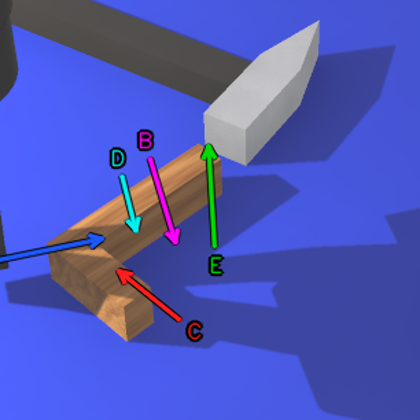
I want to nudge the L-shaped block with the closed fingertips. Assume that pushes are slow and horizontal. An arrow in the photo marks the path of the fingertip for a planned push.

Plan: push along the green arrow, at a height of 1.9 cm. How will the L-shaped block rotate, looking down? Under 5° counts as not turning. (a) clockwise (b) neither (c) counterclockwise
c
